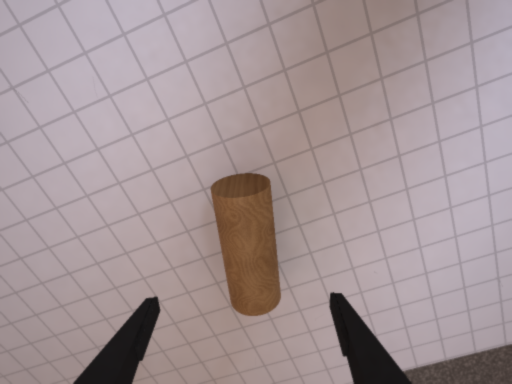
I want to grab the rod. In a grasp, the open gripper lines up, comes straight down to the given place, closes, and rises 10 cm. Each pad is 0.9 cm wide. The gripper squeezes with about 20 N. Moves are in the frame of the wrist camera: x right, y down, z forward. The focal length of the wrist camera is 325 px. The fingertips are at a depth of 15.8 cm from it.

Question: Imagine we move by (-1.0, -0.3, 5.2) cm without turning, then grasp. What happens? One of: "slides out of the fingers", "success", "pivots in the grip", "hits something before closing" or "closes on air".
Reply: slides out of the fingers

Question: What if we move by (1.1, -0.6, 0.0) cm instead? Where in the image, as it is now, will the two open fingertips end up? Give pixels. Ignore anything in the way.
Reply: (182, 291) and (353, 287)

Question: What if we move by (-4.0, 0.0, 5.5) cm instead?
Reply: (123, 274) and (249, 271)

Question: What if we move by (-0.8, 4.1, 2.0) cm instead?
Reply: (154, 365) and (305, 362)

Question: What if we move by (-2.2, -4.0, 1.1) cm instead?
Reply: (124, 219) and (282, 215)

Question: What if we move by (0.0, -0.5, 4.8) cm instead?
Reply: (181, 269) and (312, 266)
